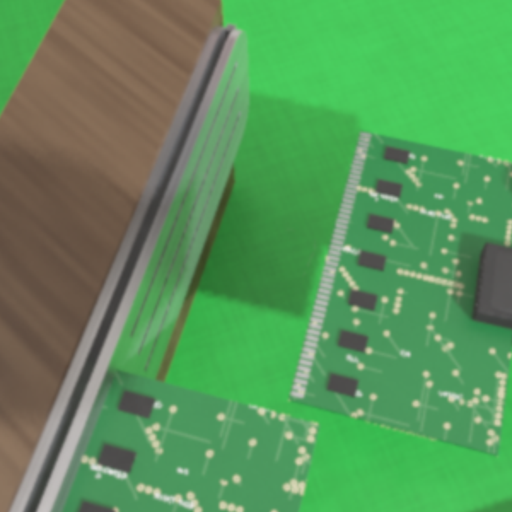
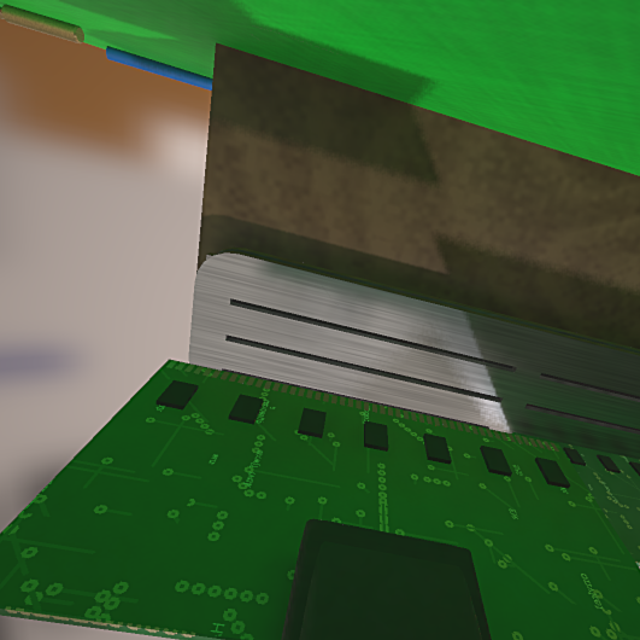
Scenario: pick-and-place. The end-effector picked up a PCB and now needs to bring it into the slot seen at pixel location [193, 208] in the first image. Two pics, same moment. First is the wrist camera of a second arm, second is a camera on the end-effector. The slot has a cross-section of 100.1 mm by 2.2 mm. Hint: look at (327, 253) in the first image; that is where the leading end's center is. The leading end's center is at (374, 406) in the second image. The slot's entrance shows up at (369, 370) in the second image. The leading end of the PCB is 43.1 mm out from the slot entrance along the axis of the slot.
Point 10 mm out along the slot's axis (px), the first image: (224, 215)
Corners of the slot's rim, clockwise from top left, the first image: (237, 90), (237, 94), (141, 349), (140, 346)
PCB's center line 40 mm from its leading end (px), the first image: (453, 282)
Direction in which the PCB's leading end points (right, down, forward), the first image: [-0.96, -0.23, 0.14]
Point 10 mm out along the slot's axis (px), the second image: (369, 384)
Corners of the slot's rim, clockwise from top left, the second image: (232, 336), (497, 396), (495, 401), (231, 341)
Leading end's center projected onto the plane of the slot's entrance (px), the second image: (372, 338)
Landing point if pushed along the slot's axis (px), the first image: (198, 222)
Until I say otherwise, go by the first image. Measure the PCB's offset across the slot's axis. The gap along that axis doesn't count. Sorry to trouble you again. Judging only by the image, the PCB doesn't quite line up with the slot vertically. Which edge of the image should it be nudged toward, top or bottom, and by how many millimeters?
Top, 4.1 mm
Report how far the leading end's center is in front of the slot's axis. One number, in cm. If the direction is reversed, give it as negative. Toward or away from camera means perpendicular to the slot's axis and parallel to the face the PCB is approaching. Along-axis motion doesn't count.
-1.14
